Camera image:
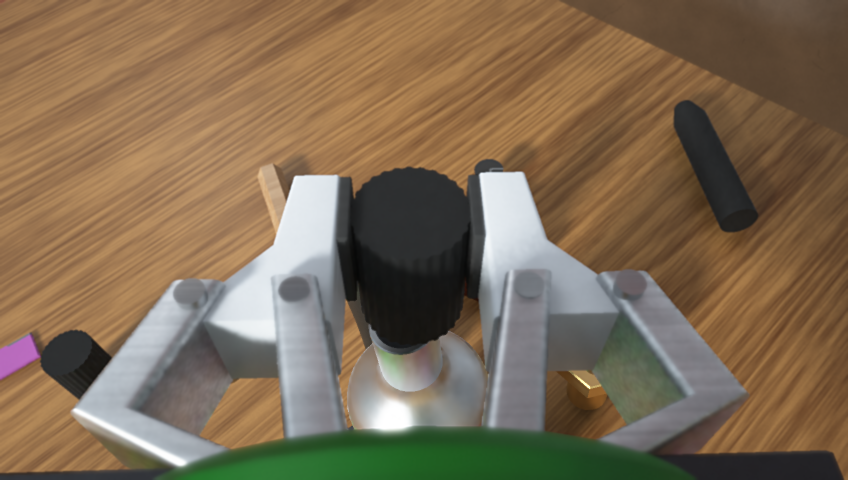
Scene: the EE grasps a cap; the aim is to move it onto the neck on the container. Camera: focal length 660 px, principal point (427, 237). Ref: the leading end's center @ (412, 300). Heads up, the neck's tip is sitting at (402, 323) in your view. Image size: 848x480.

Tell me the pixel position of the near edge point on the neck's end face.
(408, 353)
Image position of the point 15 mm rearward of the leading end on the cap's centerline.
(411, 256)
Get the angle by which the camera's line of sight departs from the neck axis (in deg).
31 deg
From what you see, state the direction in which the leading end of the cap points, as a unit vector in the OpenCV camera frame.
[-0.01, 0.62, 0.79]
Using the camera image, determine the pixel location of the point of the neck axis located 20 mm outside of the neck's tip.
(389, 269)
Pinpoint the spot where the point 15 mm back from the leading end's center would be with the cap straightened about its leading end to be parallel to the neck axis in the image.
(403, 256)
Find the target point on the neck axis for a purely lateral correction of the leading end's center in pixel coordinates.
(397, 302)
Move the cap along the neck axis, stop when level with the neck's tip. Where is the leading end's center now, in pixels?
(416, 321)
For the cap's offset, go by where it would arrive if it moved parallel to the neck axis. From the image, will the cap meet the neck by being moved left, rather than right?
Yes
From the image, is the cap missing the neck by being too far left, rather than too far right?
No
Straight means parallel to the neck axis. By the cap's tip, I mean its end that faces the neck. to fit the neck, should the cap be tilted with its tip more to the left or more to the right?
right
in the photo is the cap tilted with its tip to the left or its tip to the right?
left
